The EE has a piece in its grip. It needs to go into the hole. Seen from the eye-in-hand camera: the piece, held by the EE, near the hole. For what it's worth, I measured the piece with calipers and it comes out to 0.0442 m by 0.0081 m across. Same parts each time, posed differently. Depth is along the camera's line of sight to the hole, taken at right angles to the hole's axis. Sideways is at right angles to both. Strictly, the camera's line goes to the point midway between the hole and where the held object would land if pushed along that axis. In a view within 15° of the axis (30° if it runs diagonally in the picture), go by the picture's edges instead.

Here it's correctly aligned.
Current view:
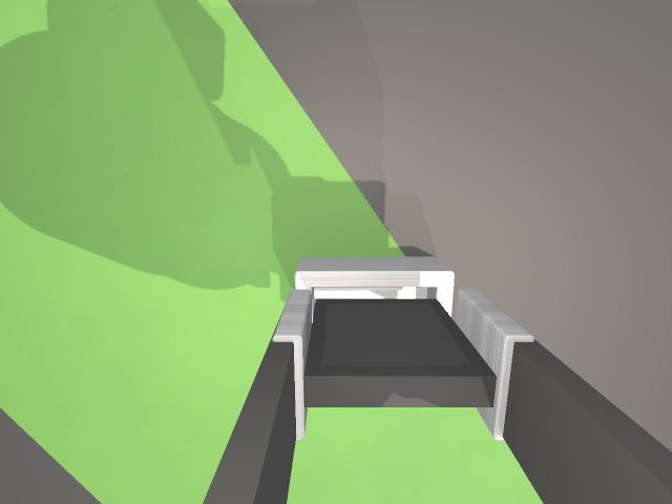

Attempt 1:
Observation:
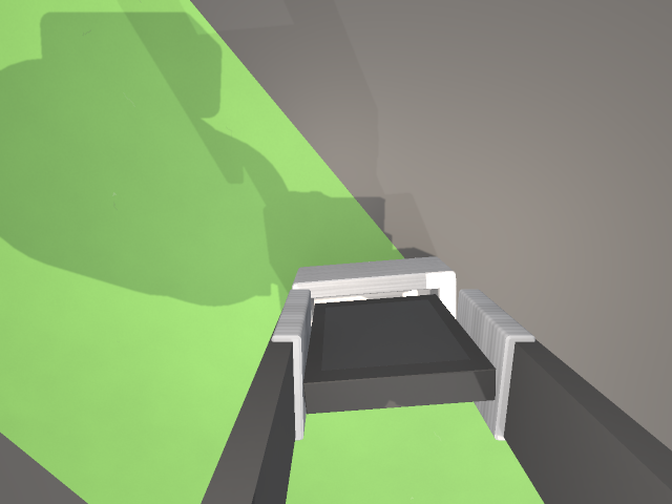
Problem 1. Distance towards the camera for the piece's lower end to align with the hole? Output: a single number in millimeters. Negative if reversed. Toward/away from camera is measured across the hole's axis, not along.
-1
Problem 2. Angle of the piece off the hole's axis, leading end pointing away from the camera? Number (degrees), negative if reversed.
0
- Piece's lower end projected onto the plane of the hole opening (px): x=374, y=306
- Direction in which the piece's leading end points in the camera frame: [0.00, -0.22, 0.97]

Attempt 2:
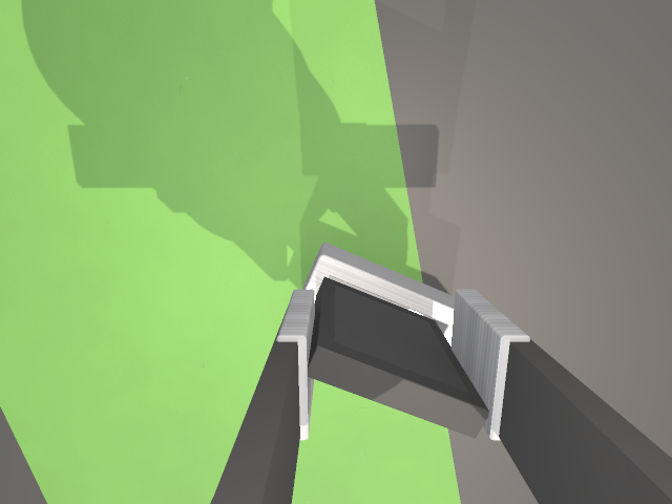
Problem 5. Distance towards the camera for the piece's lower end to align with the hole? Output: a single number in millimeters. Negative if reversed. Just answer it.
-4
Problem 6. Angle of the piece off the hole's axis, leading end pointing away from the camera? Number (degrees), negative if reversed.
-1
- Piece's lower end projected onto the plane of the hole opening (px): x=375, y=307
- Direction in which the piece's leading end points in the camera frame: [0.00, -0.24, 0.97]

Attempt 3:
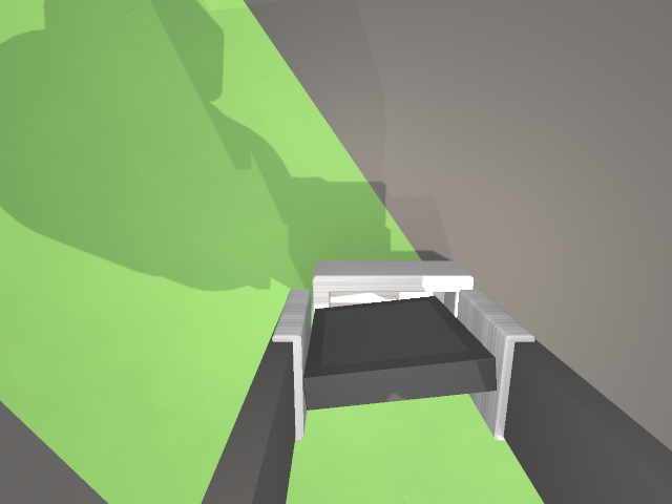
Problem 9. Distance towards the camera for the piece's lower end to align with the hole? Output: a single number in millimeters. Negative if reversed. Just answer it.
-2
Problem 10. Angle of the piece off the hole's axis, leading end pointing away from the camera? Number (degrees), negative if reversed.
4
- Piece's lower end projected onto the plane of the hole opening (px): x=374, y=306
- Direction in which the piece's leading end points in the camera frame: [0.00, -0.16, 0.99]

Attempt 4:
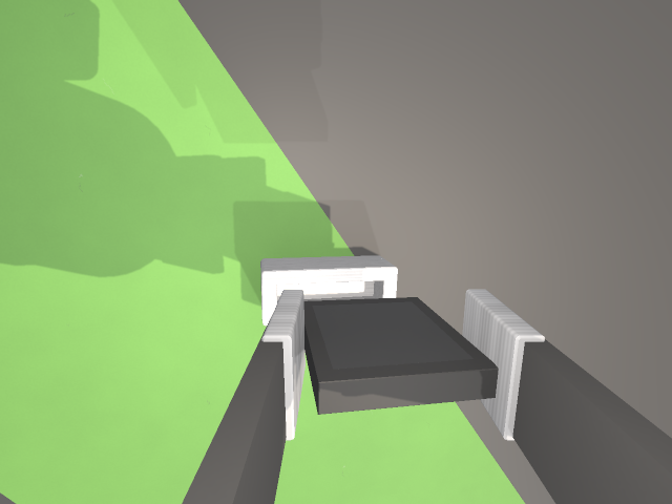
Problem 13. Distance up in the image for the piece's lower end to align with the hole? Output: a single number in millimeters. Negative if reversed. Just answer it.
-5
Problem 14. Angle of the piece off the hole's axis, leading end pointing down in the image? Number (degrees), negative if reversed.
0
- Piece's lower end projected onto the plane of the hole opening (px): x=341, y=285
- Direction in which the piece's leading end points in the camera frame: [-0.18, -0.22, 0.96]

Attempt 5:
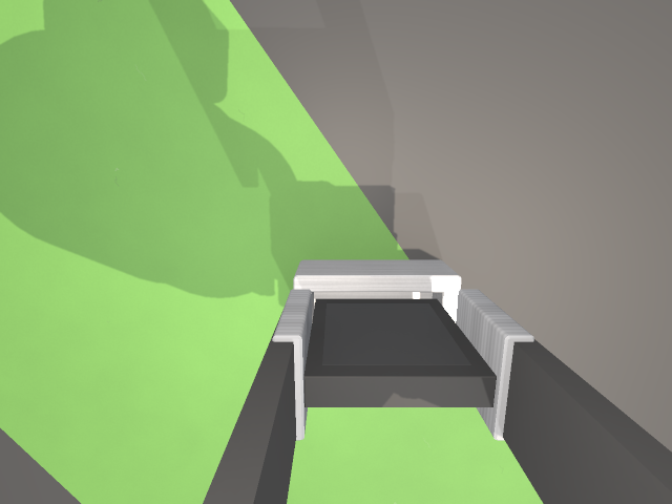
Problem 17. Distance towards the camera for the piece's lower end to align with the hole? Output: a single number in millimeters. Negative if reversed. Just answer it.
0
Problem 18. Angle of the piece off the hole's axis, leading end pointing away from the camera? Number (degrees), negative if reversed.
0
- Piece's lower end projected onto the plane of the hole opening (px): x=375, y=308
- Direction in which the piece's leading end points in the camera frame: [0.00, -0.23, 0.97]

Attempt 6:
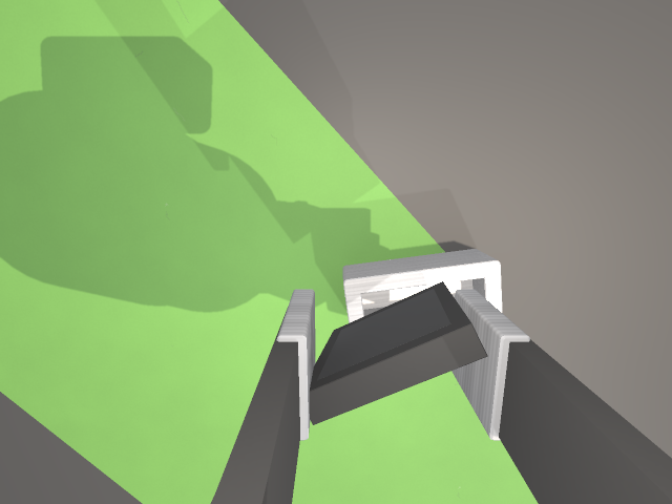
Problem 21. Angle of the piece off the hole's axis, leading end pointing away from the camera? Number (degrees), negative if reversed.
10
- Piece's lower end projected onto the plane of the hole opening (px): x=387, y=306
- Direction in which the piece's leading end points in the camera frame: [0.16, -0.10, 0.98]

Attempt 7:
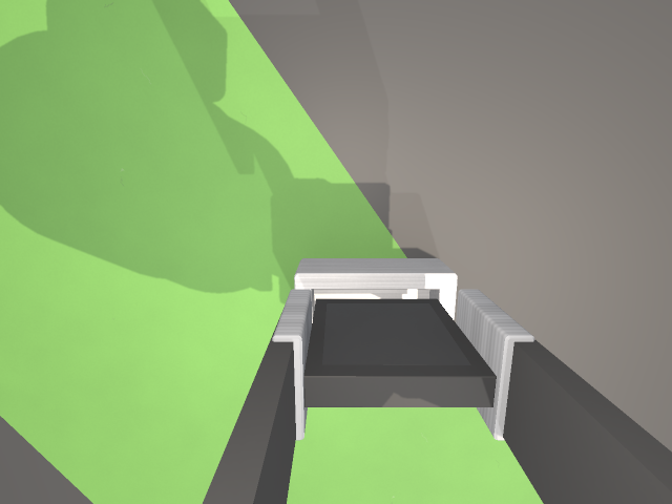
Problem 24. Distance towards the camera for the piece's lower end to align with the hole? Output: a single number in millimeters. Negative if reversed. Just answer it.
0
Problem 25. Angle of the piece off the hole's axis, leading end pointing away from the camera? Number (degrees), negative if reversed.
0
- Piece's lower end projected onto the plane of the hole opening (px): x=375, y=304
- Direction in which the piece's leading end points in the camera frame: [0.00, -0.23, 0.97]
